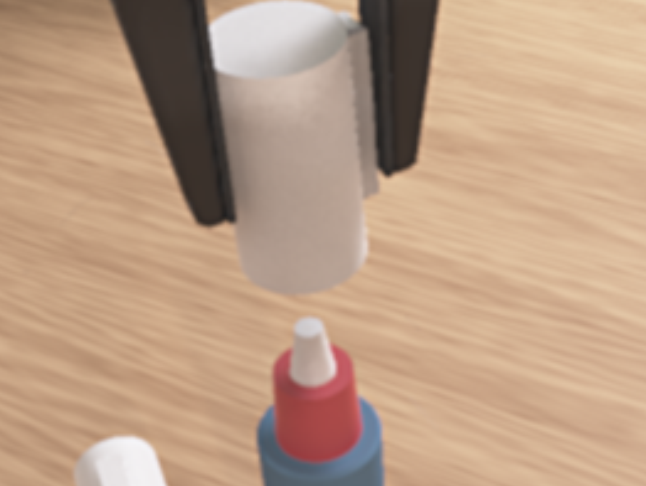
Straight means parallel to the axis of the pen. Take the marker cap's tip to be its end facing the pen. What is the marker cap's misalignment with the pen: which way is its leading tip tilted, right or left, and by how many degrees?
Right, 2 degrees
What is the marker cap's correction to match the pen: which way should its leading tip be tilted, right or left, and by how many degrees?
Left, 2 degrees
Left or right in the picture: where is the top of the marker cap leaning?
Left
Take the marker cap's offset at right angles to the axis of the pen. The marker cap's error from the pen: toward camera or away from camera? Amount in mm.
Away from camera, 4.5 mm.
